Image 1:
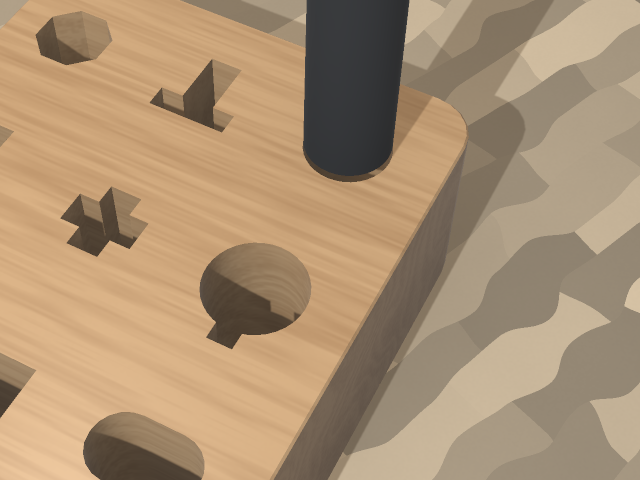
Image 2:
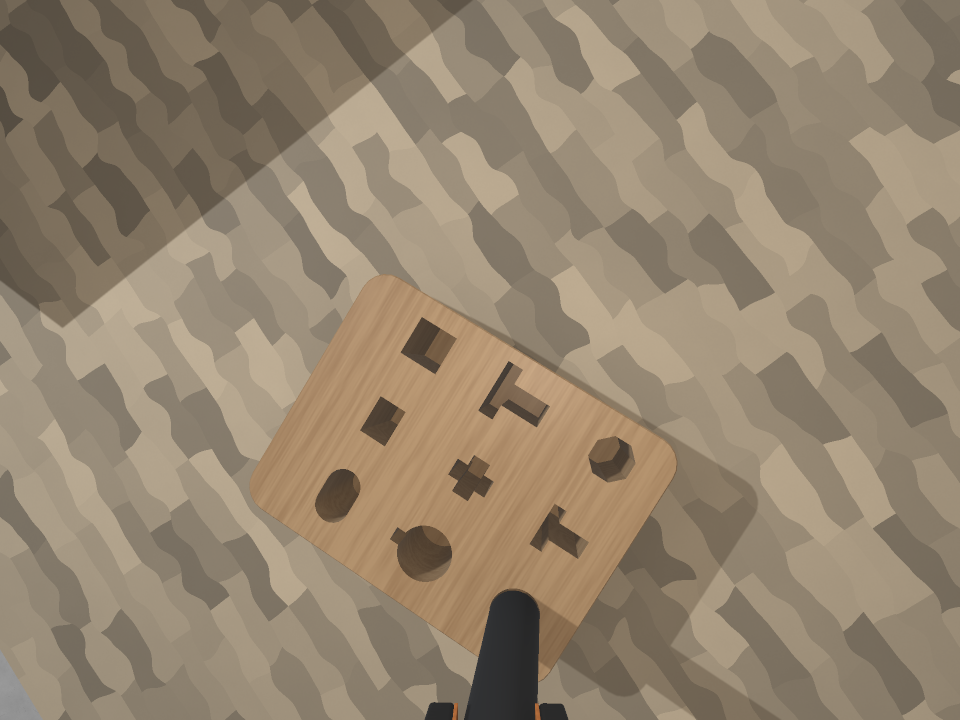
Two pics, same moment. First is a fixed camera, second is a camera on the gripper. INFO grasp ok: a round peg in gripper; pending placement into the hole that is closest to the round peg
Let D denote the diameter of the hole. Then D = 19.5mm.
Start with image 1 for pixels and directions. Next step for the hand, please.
It's lined up and straight, so push it straight in.
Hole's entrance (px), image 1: x=348, y=147
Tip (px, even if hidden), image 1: x=347, y=146
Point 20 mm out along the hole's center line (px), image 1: x=352, y=81
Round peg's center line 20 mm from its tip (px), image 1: x=352, y=81
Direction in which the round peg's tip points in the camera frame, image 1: [-0.03, 0.59, 0.80]
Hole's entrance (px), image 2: x=514, y=613
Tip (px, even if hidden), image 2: x=514, y=613
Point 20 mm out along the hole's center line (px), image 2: x=511, y=638
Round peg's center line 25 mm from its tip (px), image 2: x=510, y=645
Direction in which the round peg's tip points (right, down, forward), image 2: [0.12, 0.02, 0.99]
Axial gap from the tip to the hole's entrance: 0.2 mm
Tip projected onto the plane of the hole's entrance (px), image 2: x=514, y=613
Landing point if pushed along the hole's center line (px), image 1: x=347, y=147

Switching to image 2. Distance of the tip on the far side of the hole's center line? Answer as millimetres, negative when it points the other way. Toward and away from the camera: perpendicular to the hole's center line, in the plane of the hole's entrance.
-0.1
